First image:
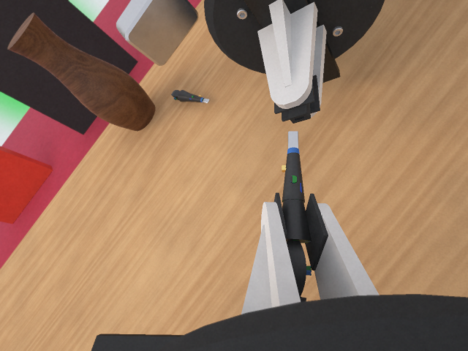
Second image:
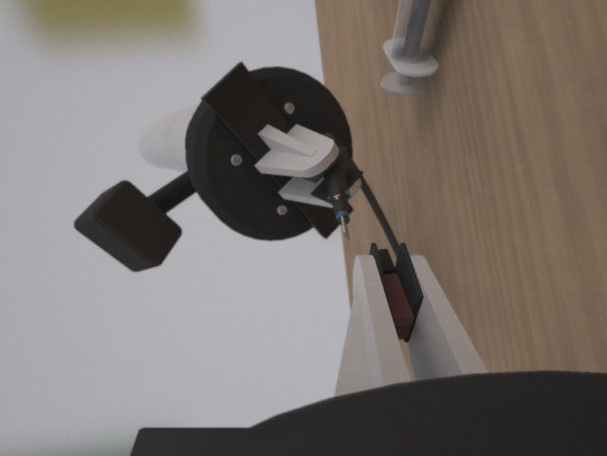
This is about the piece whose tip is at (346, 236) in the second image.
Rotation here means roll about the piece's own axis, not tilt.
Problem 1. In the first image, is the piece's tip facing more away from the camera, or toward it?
away
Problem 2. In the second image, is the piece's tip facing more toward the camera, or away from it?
toward
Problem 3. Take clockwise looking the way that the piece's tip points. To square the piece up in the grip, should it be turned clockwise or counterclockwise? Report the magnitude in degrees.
clockwise, 11°
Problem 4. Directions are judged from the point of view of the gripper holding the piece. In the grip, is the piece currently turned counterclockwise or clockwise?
counterclockwise
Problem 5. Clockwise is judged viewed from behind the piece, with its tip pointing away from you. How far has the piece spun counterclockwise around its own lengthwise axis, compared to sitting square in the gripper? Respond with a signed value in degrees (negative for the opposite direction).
11
